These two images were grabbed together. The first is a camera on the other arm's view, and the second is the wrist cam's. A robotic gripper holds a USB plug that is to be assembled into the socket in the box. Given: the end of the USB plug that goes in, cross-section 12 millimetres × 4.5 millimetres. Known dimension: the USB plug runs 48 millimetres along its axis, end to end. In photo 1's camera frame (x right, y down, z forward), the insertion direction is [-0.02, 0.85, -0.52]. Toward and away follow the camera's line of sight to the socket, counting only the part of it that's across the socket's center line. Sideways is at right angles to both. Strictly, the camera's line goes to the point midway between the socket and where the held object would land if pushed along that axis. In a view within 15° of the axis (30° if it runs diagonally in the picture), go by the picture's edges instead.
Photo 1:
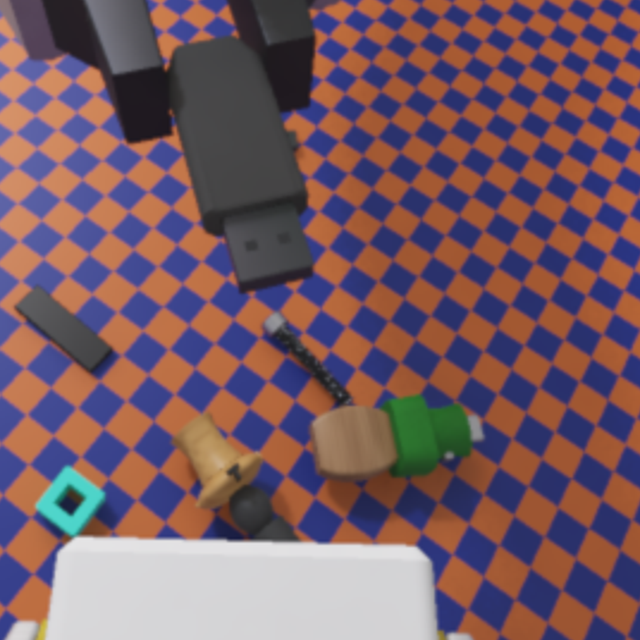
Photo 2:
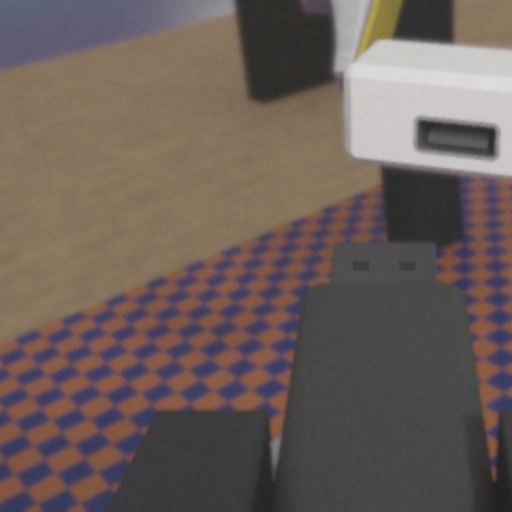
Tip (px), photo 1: (277, 280)
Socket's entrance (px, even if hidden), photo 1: (271, 554)
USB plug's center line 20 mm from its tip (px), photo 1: (244, 175)
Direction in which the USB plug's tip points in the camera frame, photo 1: [0.26, 0.82, -0.50]
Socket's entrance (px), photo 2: (456, 138)
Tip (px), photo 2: (383, 258)
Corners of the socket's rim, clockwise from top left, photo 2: (417, 119), (496, 127), (494, 157), (417, 148)
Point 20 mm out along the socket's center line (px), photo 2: (425, 191)
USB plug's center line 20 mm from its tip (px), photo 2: (383, 359)
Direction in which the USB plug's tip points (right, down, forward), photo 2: [0.00, -0.32, 0.95]
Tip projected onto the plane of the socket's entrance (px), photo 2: (455, 137)
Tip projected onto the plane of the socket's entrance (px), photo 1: (272, 554)

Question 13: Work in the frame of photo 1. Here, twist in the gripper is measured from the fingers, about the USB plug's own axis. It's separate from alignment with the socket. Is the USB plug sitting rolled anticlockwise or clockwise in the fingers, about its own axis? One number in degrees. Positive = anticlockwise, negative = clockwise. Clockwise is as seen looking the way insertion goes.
0.0

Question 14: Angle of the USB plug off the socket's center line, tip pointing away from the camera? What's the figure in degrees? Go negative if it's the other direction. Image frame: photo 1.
0.4

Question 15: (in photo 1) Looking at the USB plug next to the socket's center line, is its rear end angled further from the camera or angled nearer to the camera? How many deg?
Nearer, 0.4°

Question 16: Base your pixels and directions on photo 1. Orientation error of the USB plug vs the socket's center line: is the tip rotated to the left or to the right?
Right

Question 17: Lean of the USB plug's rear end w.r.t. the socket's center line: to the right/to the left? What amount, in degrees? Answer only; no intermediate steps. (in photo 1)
Left, 16.6°
